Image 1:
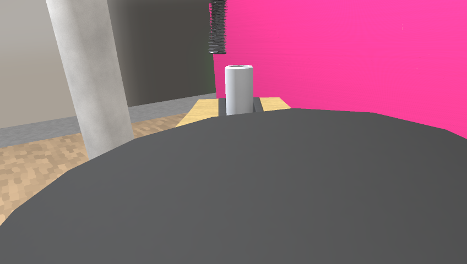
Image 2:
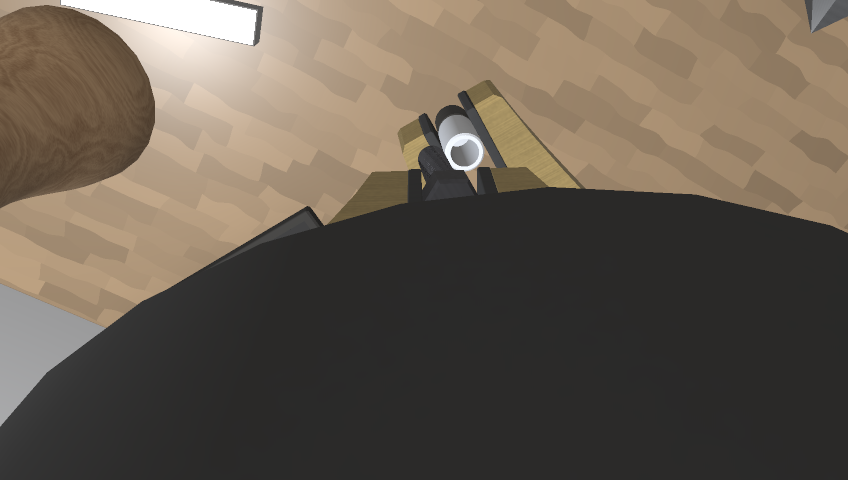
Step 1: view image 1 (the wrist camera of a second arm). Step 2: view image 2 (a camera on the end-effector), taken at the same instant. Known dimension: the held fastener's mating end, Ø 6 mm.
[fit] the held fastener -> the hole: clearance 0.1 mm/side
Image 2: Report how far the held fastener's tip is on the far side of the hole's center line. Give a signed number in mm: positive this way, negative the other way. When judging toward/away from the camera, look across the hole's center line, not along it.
-2.4
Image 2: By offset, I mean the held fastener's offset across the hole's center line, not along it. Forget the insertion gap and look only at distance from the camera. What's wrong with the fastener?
Too close to the camera.
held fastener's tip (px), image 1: (217, 53)
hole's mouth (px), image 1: (238, 66)
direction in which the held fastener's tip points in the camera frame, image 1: [-0.03, 0.96, 0.28]
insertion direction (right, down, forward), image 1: [0.02, 0.97, 0.26]
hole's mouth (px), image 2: (464, 152)
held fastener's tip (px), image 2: (431, 158)
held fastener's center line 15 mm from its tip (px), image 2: (441, 180)
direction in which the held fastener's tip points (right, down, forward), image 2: [-0.12, -0.39, 0.91]
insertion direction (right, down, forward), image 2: [-0.06, -0.40, 0.91]
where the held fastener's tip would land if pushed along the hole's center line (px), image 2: (430, 153)
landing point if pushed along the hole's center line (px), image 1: (217, 65)
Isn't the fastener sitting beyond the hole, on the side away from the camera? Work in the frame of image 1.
Yes
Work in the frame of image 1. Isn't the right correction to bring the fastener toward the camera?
Yes
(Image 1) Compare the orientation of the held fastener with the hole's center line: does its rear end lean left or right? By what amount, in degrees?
3° right
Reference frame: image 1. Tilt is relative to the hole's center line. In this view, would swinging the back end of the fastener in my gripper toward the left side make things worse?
No
